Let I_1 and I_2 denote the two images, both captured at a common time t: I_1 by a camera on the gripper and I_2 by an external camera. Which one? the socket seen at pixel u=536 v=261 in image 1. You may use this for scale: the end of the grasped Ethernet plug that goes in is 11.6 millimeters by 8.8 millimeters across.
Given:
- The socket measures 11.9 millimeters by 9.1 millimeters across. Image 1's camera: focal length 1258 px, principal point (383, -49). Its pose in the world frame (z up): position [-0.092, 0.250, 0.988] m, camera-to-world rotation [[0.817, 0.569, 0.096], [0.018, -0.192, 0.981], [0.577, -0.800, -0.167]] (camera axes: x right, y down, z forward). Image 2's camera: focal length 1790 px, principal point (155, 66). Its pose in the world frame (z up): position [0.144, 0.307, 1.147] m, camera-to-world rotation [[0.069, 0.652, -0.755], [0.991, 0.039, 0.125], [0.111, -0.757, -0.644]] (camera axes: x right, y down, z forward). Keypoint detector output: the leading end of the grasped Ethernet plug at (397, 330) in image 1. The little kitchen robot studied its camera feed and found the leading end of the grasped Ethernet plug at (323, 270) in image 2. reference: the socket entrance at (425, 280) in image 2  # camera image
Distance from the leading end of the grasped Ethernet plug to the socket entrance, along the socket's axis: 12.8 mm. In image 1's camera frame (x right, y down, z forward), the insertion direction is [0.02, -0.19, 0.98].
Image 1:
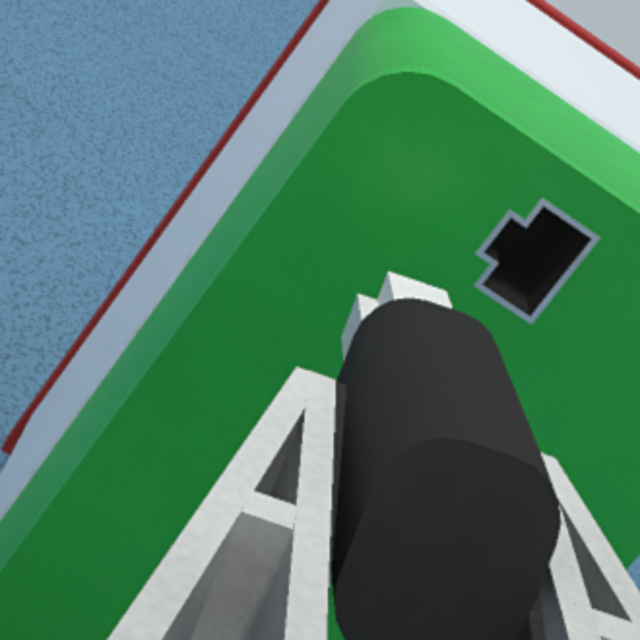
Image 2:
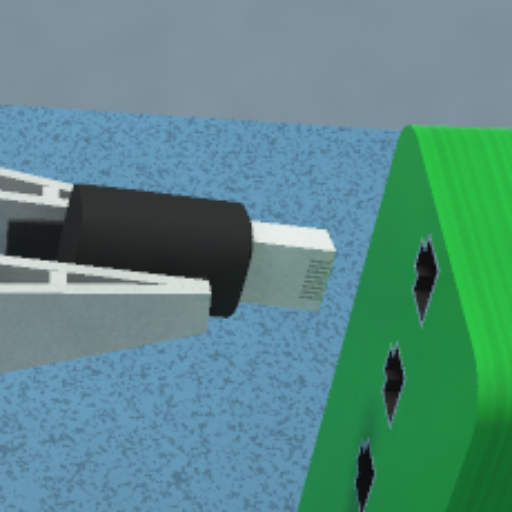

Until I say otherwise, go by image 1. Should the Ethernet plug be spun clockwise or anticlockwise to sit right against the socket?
clockwise

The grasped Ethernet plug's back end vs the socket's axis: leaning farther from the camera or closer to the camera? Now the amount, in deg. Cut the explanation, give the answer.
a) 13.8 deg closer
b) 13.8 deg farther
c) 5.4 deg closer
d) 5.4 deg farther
c

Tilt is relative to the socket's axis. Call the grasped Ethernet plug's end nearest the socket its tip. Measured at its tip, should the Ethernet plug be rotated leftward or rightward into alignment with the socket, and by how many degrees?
Rightward, 5.8°

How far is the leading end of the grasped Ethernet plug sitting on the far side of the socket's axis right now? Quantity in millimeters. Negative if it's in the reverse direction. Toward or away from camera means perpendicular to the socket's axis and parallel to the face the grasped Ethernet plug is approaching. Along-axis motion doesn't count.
0.2

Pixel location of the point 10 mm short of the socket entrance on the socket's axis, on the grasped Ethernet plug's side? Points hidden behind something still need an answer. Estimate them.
(546, 301)

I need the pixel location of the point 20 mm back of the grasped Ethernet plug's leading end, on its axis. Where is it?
(416, 416)

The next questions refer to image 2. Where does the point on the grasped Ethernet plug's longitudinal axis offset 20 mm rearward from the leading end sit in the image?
(207, 257)

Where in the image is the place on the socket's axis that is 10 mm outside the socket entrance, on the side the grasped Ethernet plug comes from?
(363, 279)

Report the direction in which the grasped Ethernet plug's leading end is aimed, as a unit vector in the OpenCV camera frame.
[0.97, 0.13, 0.22]

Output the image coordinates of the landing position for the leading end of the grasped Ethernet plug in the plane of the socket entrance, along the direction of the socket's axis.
(399, 272)

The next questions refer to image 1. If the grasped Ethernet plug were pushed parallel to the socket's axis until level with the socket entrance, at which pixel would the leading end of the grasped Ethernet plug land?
(398, 277)
